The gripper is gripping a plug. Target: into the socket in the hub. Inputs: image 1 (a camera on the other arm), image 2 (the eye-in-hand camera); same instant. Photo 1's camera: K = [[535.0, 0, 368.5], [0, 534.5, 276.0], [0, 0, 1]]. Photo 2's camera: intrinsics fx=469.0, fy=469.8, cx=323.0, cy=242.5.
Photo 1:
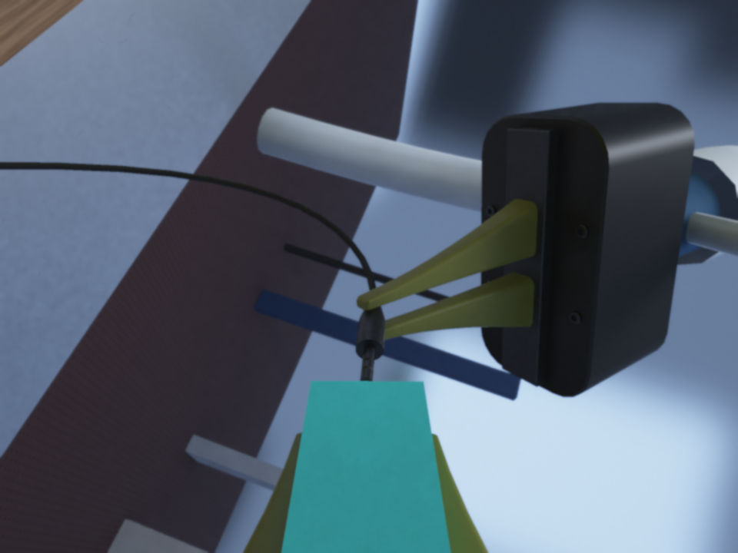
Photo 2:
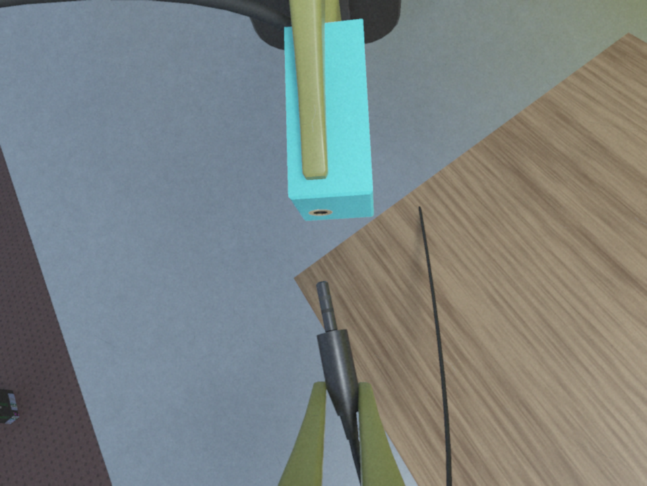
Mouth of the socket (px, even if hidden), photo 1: (354, 432)
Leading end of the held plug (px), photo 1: (366, 383)
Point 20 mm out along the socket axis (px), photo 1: (356, 384)
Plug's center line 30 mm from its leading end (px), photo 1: (372, 317)
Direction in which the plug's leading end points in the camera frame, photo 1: [-0.07, 0.55, -0.84]
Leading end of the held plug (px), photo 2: (321, 282)
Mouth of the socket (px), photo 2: (320, 212)
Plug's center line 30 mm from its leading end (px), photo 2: (343, 393)
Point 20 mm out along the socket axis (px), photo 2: (323, 281)
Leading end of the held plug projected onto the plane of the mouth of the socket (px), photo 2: (319, 210)
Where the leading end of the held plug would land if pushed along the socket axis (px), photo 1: (365, 432)
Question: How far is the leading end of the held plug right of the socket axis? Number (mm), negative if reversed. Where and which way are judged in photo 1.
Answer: 2.8
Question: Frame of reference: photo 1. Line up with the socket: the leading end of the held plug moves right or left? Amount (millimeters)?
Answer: Left, 2.8 mm
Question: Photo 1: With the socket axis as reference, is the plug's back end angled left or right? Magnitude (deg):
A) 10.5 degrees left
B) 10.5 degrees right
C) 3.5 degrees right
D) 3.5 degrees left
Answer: C
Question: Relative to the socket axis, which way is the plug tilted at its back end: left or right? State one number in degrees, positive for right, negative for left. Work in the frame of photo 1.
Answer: 3.5
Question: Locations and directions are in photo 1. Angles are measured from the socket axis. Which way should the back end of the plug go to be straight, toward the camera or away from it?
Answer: Away from the camera, by 9.6°.
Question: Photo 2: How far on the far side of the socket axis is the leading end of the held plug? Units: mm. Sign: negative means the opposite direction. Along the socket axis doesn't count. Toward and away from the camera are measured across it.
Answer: -2.8
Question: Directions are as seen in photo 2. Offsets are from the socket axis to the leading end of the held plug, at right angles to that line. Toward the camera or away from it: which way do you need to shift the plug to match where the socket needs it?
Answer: Away
